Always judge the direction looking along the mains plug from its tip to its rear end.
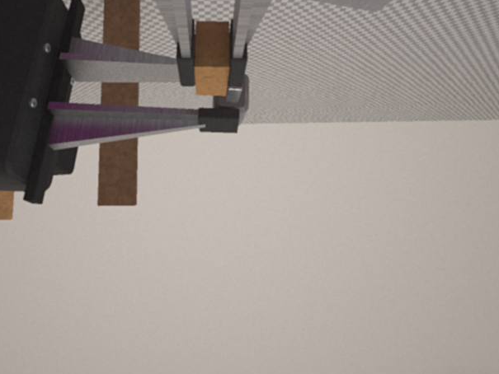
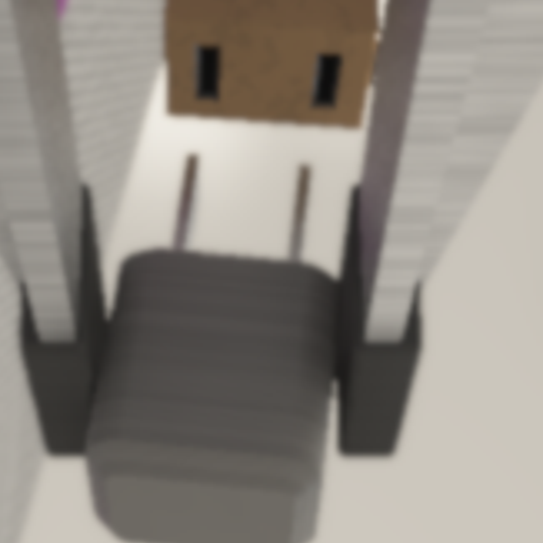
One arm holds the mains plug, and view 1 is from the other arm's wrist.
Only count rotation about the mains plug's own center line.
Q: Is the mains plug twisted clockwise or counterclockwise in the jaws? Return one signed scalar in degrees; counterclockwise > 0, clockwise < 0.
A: 0
